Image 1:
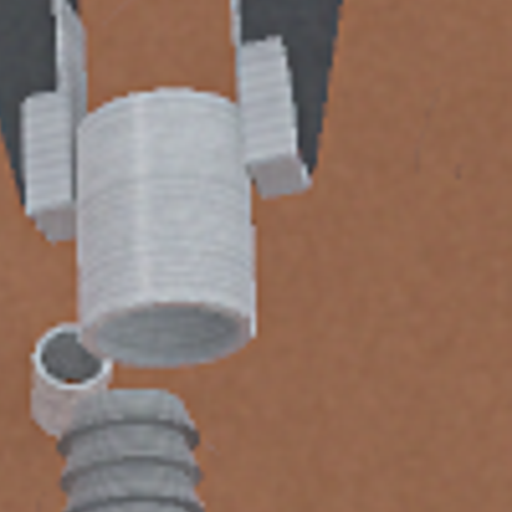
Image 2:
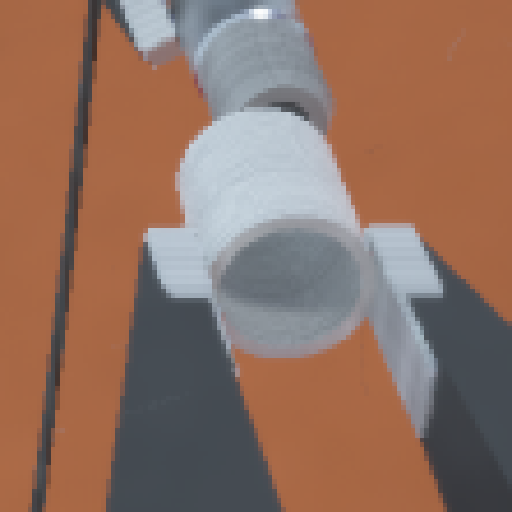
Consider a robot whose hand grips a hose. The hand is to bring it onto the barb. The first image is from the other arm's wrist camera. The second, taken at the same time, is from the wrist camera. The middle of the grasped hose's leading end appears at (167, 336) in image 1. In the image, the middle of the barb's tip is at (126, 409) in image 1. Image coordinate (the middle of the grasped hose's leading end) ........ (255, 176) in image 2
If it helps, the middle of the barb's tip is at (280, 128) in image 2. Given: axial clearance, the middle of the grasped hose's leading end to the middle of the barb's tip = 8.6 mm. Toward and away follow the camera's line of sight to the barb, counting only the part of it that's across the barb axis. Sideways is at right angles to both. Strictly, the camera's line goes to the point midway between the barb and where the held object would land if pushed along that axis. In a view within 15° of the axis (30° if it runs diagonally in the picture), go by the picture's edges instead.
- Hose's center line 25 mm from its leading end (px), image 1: (161, 135)
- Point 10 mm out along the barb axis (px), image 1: (121, 326)
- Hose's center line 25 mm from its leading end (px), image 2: (289, 287)
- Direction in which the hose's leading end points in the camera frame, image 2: [0.05, -0.51, 0.86]
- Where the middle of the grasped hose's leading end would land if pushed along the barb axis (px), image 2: (243, 142)
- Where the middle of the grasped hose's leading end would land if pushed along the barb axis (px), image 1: (171, 408)

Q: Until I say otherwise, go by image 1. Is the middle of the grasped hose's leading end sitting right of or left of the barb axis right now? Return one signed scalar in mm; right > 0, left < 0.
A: +5
